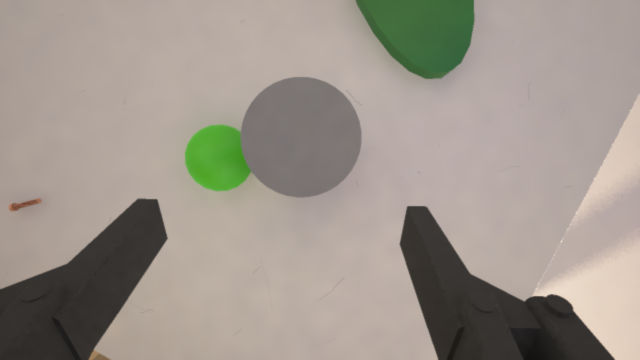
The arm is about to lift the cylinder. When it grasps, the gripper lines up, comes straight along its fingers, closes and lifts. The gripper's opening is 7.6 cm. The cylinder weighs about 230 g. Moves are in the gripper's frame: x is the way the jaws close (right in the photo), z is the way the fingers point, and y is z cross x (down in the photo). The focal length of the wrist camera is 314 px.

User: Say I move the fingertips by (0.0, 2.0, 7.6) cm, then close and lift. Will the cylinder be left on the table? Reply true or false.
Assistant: false

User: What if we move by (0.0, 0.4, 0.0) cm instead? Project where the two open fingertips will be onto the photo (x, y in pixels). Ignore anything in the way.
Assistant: (165, 229) and (401, 235)

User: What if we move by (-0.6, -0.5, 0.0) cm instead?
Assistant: (139, 204) and (386, 211)

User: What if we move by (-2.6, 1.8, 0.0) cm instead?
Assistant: (98, 260) and (320, 265)

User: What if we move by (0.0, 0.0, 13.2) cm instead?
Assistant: (248, 104) and (359, 108)

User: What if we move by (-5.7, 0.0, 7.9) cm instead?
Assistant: (121, 128) and (263, 132)

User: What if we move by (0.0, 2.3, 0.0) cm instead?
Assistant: (176, 272) and (392, 277)

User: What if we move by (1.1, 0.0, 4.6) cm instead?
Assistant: (234, 158) and (404, 163)

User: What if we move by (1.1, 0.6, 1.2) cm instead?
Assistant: (212, 215) and (423, 220)
